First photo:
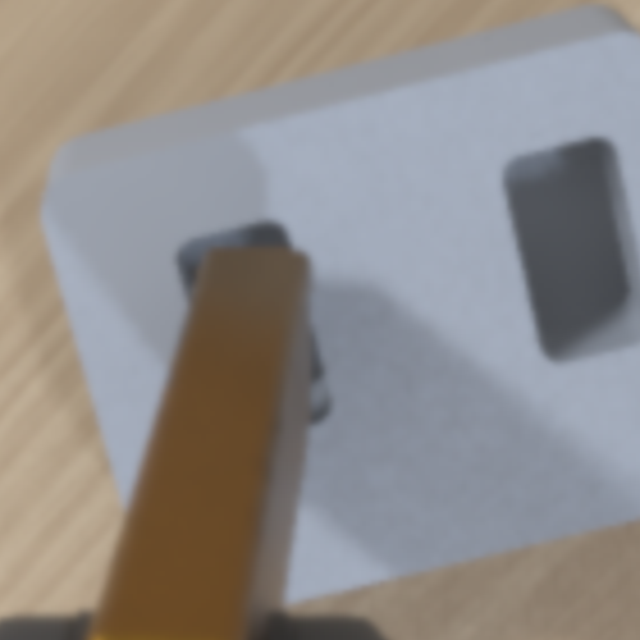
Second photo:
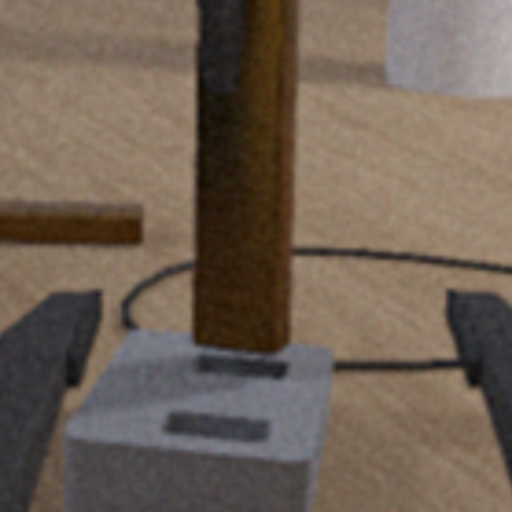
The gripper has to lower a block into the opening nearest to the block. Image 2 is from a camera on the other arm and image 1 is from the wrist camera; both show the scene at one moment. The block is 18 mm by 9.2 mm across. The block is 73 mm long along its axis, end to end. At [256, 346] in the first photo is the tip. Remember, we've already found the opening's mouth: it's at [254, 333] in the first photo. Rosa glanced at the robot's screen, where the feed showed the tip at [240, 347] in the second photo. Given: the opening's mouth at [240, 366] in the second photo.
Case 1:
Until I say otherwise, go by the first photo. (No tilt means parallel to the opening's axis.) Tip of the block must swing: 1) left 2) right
1

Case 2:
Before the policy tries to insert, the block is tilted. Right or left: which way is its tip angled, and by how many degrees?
Right, 6 degrees

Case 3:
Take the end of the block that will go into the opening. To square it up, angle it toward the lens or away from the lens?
Away from the lens

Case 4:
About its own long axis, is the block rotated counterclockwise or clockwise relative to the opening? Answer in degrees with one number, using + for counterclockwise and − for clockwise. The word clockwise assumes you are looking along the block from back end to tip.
-15

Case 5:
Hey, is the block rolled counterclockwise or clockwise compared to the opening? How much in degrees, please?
Clockwise, 15 deg
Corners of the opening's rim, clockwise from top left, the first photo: [171, 244], [284, 215], [336, 419], [226, 446]
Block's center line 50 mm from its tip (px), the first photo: [199, 609]
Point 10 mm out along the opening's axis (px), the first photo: [258, 366]
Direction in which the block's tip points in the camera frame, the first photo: [0.10, -0.39, 0.92]
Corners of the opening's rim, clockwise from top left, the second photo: [197, 352], [290, 361], [284, 380], [188, 371]
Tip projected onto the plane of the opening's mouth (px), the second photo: [239, 366]
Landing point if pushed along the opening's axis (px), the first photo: [255, 333]
